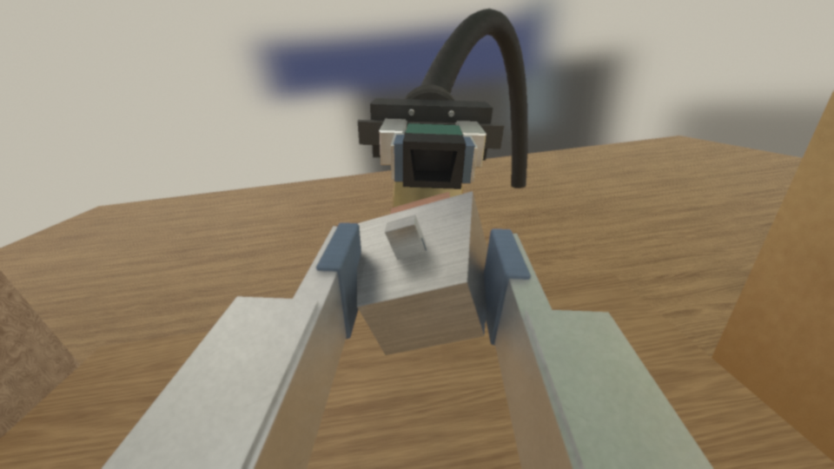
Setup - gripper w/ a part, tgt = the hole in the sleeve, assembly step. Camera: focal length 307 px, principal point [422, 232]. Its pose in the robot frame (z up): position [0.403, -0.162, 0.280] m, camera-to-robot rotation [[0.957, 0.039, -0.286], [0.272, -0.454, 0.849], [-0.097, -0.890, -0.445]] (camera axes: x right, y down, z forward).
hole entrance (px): [433, 166]
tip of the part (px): [426, 216]
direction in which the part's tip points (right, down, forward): [0.03, -0.51, 0.86]
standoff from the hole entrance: 69 mm
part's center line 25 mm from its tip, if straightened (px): [425, 248]
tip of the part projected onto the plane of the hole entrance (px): [428, 164]
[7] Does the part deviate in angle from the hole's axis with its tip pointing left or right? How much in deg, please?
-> 0°
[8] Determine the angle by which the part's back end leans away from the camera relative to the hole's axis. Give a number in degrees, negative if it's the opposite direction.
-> 0
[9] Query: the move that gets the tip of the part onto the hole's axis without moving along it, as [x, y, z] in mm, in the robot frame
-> [3.0, 0.8, -1.2]
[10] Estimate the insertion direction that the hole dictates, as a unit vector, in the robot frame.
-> [-0.24, 0.97, 0.07]
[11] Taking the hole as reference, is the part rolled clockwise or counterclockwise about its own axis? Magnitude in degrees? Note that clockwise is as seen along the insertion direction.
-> 20° counterclockwise
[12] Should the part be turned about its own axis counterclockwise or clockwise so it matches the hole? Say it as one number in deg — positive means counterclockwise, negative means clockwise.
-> -20
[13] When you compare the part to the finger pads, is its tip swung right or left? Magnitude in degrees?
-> 0°
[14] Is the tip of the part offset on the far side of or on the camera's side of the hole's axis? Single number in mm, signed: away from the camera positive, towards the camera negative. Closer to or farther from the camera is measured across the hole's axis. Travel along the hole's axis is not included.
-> -1
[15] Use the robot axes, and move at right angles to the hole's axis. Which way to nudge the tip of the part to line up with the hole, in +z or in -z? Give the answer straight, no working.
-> -z
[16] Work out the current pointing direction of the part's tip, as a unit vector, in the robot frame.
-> [-0.24, 0.97, 0.07]
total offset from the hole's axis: 3 mm
